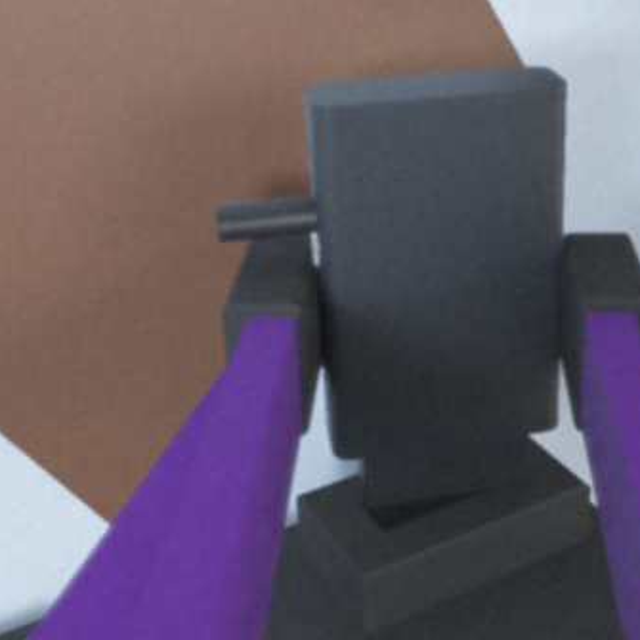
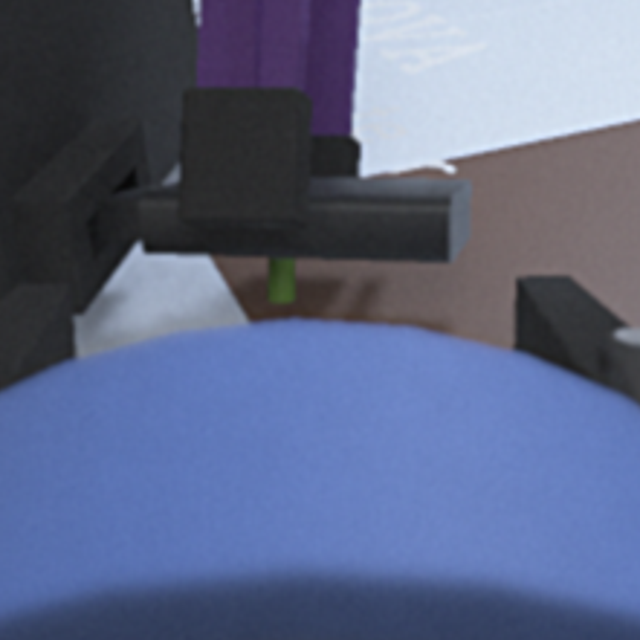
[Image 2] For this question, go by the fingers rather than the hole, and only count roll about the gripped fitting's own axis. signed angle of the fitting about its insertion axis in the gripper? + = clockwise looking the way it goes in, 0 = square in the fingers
-13°
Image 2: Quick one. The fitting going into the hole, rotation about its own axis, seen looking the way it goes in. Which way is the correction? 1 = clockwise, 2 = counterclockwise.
2
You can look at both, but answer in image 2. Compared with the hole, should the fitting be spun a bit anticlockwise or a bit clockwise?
anticlockwise
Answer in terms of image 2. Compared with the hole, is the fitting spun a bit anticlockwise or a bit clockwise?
clockwise
